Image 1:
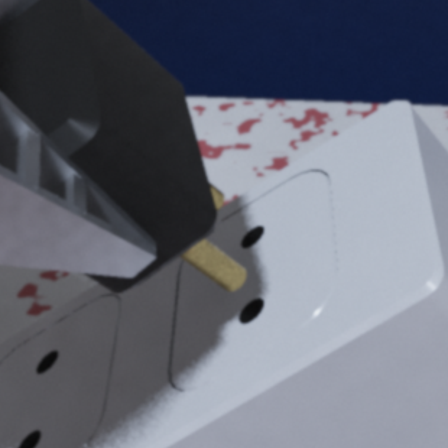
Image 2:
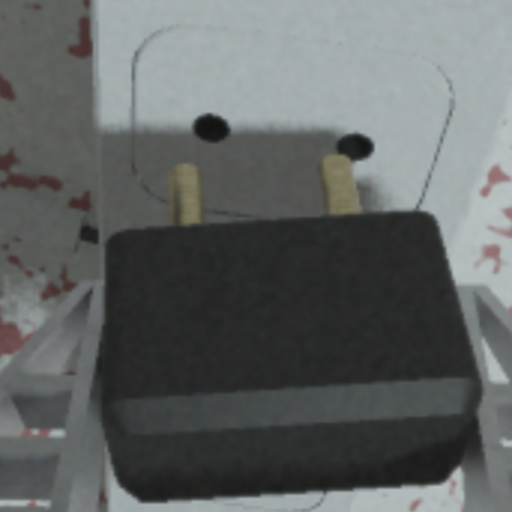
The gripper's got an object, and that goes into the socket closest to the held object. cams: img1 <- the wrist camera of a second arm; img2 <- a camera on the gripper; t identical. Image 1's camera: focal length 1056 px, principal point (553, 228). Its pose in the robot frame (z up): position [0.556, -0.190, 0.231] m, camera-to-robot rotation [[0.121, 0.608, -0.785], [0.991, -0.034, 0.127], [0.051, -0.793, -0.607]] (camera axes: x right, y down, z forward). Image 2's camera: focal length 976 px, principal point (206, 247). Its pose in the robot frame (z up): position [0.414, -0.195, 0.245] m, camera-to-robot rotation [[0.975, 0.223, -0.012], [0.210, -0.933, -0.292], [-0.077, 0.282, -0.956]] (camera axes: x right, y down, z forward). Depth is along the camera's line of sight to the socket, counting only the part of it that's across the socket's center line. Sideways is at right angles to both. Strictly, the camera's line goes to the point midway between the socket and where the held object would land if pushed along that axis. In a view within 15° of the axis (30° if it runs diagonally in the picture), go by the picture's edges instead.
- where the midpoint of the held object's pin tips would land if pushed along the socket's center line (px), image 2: (263, 137)
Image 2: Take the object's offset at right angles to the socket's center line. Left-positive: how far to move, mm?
-2.5 mm
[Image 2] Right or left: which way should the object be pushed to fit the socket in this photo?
It should be pushed to the right.
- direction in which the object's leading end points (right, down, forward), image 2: [-0.04, -0.75, 0.66]
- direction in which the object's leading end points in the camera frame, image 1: [0.42, 0.52, 0.74]
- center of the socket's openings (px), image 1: (252, 272)
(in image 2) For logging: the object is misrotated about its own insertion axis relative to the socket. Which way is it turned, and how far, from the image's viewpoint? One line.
counterclockwise 7 degrees
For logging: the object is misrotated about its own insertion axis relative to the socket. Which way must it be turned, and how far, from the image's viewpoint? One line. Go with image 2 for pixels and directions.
clockwise 7 degrees
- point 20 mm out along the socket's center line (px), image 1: (166, 193)
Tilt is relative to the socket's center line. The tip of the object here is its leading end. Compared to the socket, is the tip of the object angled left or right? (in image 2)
Left.
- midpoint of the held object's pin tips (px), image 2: (259, 168)
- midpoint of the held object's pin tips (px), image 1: (226, 241)
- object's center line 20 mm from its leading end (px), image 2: (273, 290)
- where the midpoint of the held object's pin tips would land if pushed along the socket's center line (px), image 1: (250, 263)
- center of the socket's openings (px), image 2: (283, 137)
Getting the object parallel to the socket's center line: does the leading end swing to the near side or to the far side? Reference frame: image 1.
near side
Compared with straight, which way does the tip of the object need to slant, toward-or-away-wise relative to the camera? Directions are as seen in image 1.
Toward the camera
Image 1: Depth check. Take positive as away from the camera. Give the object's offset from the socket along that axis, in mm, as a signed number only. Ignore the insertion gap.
+2.4
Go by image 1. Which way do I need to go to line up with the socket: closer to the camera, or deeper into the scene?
Closer to the camera.
